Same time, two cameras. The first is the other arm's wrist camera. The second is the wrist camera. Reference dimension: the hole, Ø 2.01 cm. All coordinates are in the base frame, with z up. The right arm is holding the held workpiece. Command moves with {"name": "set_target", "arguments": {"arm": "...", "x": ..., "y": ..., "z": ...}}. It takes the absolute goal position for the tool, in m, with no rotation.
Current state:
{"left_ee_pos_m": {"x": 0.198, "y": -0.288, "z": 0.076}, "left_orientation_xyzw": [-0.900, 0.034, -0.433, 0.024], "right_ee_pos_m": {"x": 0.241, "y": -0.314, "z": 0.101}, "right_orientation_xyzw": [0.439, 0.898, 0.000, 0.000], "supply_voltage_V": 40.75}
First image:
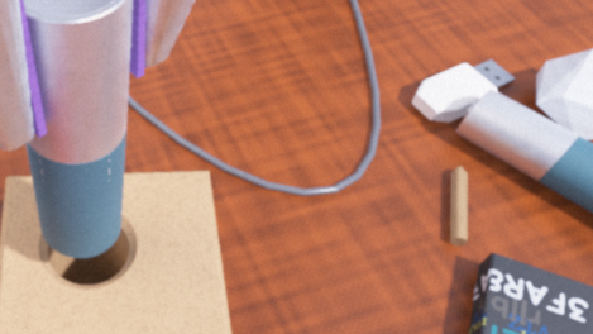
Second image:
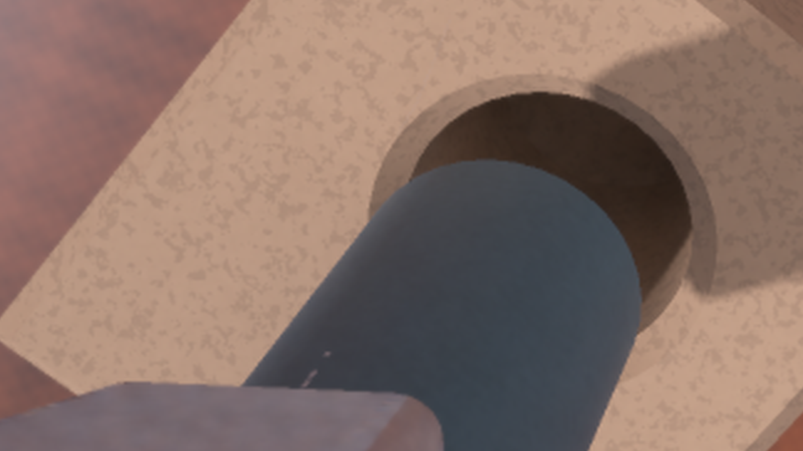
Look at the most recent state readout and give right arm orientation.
[0.439, 0.898, 0.000, 0.000]
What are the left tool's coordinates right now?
{"x": 0.198, "y": -0.288, "z": 0.076}
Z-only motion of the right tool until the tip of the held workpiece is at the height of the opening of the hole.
{"name": "set_target", "arguments": {"arm": "right", "x": 0.241, "y": -0.314, "z": 0.089}}
